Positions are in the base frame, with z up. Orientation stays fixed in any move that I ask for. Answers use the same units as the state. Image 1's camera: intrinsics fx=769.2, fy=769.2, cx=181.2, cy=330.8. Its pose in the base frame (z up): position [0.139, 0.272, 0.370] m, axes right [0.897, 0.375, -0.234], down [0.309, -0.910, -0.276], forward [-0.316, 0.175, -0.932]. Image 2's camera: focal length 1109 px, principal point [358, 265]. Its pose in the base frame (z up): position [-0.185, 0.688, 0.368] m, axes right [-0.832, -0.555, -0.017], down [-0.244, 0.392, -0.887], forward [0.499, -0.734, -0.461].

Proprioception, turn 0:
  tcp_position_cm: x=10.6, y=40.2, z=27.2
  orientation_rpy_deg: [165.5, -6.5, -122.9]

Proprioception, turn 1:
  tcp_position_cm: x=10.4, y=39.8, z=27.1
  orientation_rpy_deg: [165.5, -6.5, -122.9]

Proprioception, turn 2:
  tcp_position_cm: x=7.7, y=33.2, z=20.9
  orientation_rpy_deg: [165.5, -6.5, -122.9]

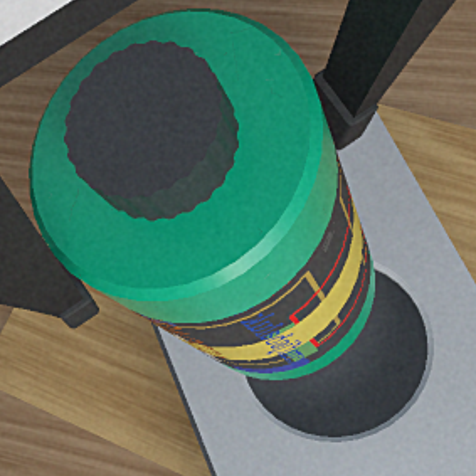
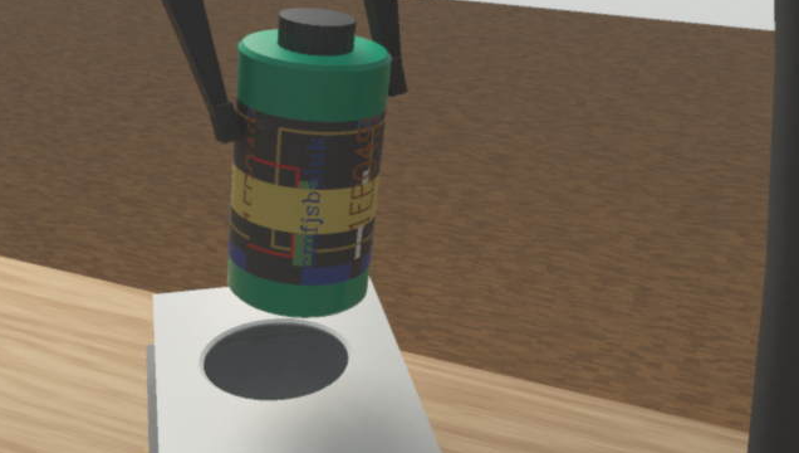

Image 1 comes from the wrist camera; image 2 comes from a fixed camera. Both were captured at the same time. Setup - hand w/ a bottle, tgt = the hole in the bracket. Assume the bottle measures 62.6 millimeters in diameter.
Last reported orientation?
[165.5, -6.5, -122.9]
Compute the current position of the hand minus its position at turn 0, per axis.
x=-2.9, y=-7.0, z=-6.3
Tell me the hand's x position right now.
7.7
